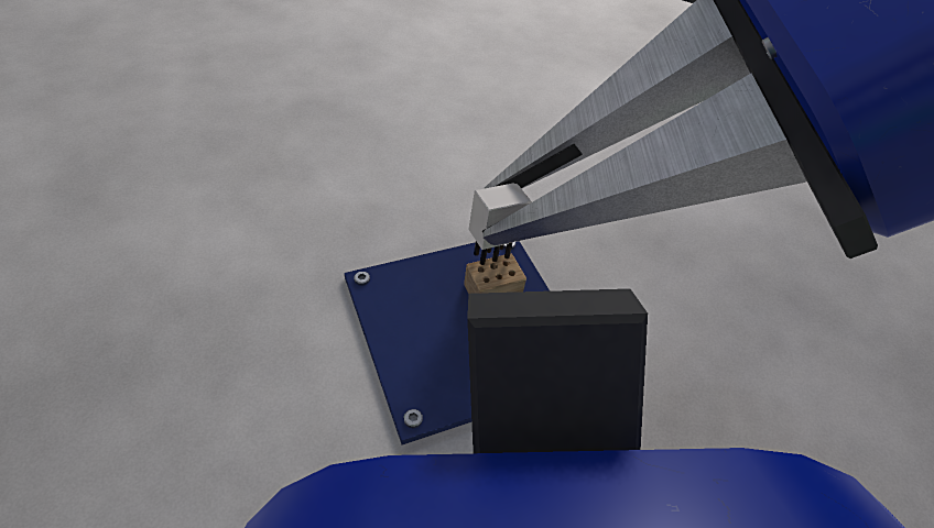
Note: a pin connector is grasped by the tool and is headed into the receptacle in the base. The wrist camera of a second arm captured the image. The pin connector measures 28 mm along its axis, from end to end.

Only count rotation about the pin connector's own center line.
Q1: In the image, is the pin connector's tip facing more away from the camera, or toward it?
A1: away

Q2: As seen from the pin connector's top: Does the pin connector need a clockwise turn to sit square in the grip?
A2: yes

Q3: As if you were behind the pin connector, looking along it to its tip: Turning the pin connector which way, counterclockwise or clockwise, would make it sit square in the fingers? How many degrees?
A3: clockwise, 25.1°

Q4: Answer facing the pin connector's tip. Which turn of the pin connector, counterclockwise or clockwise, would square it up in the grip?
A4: counterclockwise

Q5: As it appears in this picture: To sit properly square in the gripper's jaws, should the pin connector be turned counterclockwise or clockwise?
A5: clockwise
